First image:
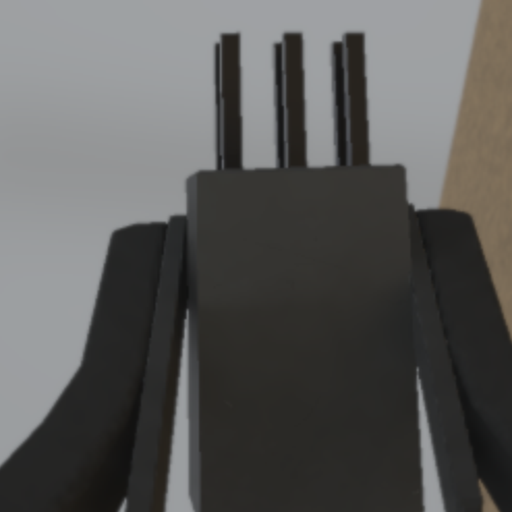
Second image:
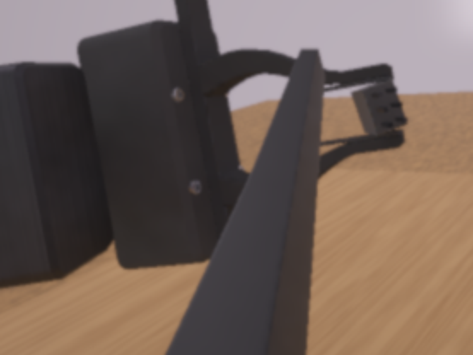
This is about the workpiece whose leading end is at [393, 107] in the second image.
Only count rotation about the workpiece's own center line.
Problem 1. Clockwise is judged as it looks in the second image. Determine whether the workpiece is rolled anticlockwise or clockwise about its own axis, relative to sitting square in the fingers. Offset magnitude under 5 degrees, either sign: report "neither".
Anticlockwise
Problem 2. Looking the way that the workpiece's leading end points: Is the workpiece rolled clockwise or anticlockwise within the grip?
Clockwise
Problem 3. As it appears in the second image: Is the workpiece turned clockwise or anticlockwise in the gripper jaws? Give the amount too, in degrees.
9 degrees anticlockwise
